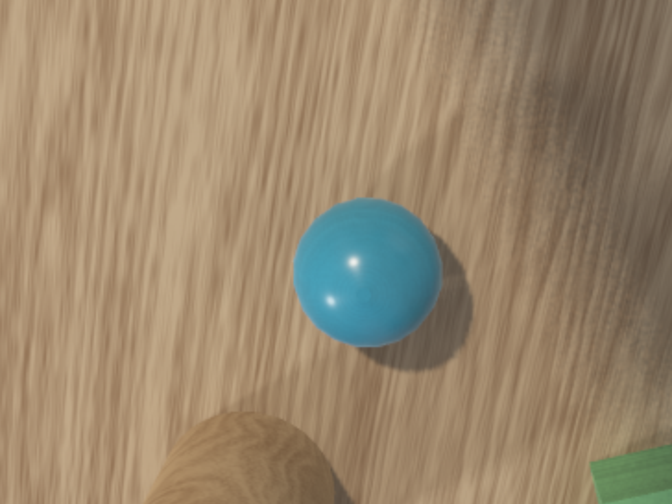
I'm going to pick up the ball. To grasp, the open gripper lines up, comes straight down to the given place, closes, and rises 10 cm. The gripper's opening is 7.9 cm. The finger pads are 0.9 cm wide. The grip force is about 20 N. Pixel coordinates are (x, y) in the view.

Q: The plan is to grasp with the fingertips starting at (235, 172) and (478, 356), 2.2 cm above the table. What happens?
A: It's held firmly, and lifts cleanly.
